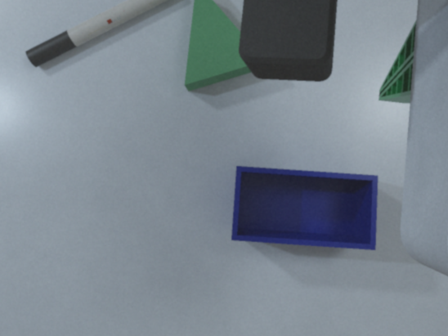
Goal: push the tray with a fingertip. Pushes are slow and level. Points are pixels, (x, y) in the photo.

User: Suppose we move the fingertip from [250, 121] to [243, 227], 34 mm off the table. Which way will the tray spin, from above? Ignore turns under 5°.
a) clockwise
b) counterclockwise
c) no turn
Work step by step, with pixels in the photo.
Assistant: In the photo, it goes mostly down.
The center of mass is at [299, 205].
The push's line passes left of the center of mass.
Pushing down, left of the center of mass, turns it counterclockwise.
Answer: b
